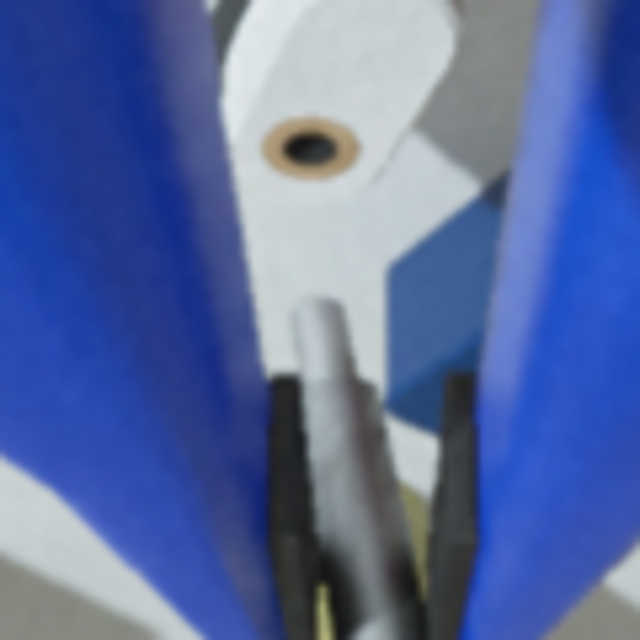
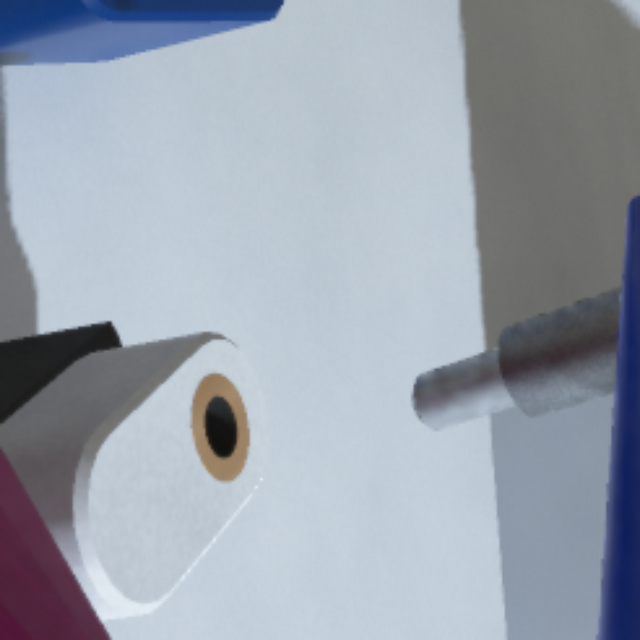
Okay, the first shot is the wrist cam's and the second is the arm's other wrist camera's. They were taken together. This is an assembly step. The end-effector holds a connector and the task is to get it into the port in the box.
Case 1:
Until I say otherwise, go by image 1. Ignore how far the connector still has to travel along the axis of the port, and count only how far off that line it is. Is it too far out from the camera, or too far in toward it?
Too far in toward the camera, 3 mm.

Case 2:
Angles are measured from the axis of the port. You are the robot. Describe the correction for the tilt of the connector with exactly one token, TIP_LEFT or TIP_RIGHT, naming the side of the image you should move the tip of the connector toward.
TIP_RIGHT

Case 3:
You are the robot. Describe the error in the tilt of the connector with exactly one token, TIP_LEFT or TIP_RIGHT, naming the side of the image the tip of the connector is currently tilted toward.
TIP_LEFT

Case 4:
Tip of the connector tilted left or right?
Left

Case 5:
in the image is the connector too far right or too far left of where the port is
too far right
